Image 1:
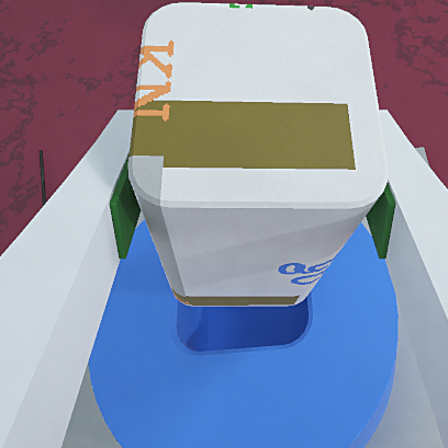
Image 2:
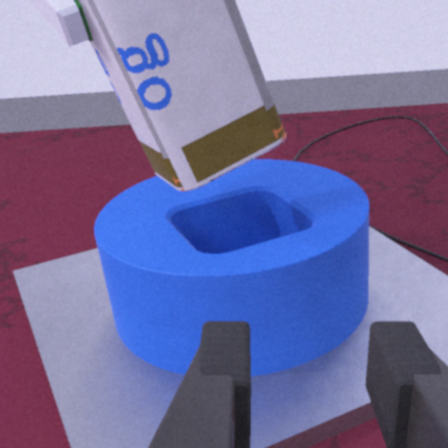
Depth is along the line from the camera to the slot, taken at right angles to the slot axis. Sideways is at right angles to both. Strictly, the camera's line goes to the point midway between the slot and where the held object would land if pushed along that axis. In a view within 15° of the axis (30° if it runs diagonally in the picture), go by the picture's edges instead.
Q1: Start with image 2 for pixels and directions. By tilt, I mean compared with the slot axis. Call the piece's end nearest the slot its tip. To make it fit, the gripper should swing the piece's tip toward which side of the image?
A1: Left
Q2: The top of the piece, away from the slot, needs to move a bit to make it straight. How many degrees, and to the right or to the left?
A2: 17° to the right
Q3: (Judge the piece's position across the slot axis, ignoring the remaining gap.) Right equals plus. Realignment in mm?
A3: 5.5 mm
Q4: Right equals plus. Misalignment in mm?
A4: -5.5 mm
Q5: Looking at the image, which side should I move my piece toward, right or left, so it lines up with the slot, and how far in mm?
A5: Right, 5.5 mm
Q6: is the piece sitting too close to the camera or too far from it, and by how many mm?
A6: too close to the camera, 5.7 mm
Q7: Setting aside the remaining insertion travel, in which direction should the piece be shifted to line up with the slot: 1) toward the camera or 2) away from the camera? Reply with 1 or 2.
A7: 2
